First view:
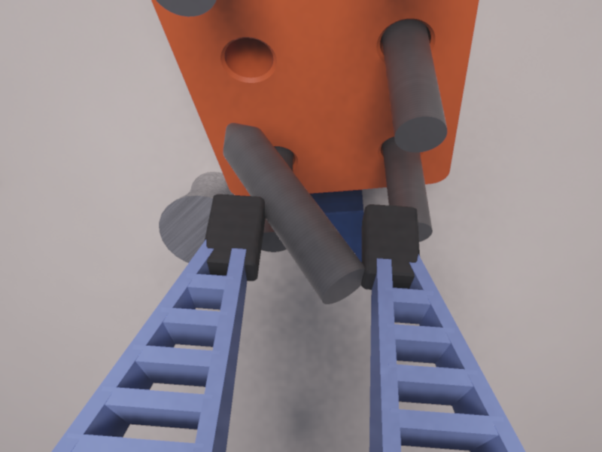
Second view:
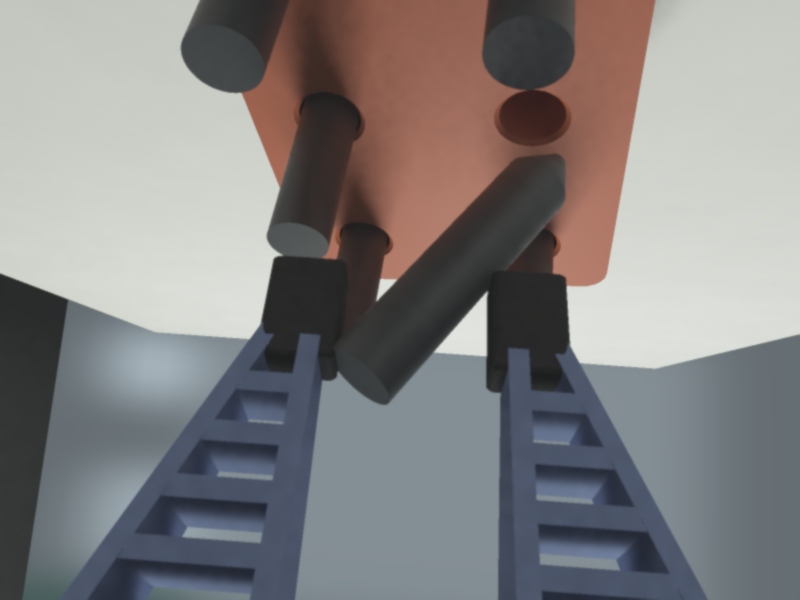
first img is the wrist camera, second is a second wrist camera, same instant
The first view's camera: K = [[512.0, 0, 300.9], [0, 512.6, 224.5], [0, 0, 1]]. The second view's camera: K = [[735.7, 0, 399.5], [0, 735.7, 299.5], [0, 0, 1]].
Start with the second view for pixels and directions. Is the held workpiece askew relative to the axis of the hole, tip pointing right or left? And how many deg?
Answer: right, 31°

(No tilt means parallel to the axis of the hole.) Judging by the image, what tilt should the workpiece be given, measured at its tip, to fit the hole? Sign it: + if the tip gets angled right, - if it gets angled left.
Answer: -31°

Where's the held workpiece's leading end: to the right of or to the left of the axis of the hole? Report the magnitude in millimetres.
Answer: right, 4.7 mm

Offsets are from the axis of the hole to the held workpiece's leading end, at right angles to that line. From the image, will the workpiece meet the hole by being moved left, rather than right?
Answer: Yes

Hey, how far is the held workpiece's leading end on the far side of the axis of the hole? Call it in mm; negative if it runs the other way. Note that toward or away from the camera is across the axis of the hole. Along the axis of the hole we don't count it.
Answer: -6.2

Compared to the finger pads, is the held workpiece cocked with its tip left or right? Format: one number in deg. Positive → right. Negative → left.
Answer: 35

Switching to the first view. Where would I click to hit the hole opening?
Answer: (248,60)

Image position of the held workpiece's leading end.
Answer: (231,127)

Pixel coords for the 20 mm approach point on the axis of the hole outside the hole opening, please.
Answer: (243,119)

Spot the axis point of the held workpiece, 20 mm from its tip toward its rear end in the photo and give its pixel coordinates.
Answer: (271,183)

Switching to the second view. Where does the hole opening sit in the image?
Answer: (532,119)

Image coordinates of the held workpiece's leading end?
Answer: (557,161)

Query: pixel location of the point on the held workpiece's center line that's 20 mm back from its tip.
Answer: (487,238)

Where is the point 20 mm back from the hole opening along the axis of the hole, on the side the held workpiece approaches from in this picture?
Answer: (527,203)

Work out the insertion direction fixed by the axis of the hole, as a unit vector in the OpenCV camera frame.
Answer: [0.13, -0.84, 0.52]

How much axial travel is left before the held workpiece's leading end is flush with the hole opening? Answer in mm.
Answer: 16.1 mm

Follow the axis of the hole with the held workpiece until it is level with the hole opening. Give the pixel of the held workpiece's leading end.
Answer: (559,92)

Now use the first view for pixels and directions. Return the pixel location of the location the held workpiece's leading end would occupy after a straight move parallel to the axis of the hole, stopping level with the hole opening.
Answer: (236,82)
